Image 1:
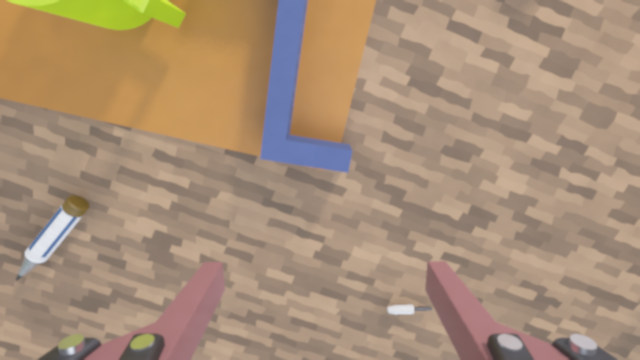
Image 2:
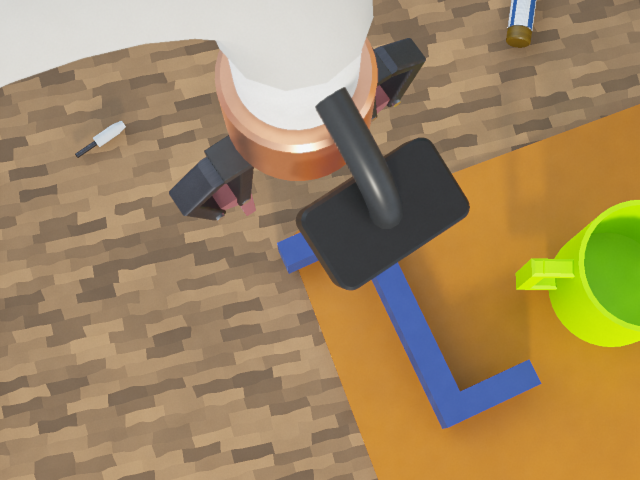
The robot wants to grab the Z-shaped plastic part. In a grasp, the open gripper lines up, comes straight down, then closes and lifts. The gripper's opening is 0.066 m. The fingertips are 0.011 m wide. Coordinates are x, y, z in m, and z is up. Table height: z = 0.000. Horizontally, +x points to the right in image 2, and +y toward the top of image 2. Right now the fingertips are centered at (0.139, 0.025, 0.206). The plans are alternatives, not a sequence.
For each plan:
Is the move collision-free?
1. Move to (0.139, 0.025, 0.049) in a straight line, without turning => Yes.
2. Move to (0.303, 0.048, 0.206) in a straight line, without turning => Yes.
